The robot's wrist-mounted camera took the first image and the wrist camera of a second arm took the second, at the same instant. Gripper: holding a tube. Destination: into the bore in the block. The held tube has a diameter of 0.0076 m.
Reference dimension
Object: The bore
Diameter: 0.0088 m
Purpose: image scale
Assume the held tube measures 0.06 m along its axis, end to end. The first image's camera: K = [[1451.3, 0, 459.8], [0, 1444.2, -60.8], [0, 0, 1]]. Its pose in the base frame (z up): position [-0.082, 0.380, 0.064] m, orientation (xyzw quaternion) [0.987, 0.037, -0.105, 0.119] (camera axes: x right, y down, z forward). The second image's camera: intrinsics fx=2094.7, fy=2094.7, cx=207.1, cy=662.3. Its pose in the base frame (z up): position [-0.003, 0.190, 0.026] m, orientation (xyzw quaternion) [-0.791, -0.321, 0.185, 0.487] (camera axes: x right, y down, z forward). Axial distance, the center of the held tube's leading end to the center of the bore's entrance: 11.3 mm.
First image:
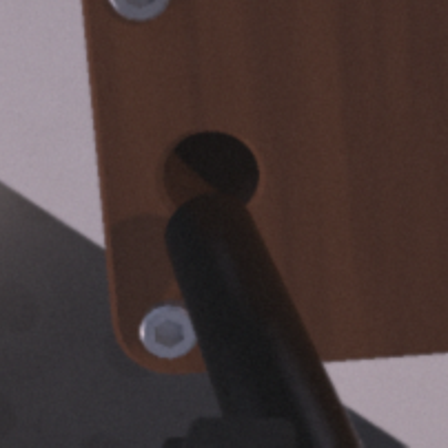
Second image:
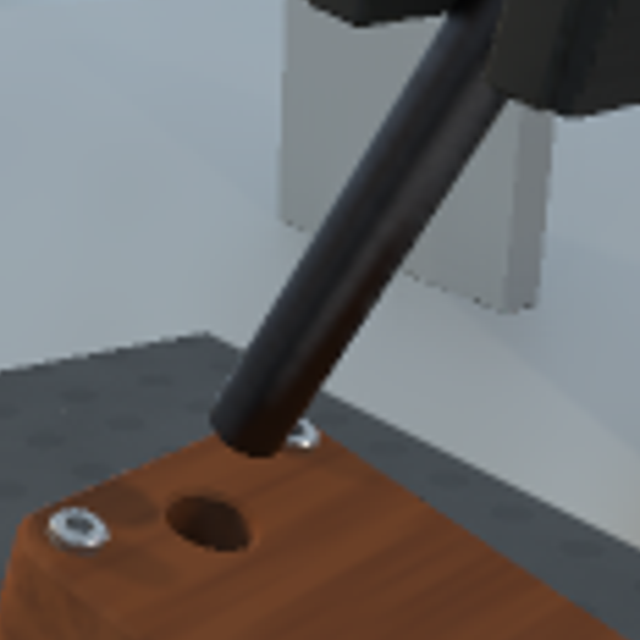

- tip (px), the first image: [209, 234]
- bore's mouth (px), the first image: [210, 178]
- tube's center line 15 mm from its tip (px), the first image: [244, 320]
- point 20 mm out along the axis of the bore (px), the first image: [191, 275]
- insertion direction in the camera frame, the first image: [-0.09, -0.22, 0.97]
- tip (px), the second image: [247, 426]
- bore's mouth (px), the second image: [212, 519]
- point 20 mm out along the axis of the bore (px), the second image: [270, 342]
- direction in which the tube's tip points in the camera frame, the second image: [-0.40, 0.58, 0.71]
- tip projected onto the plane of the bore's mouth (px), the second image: [214, 524]
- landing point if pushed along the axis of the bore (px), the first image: [219, 182]

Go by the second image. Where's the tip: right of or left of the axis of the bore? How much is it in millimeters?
0.4 mm right

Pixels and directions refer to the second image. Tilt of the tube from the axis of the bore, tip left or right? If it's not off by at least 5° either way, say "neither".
left

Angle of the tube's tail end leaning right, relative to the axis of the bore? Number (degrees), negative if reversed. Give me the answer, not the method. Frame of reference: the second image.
11
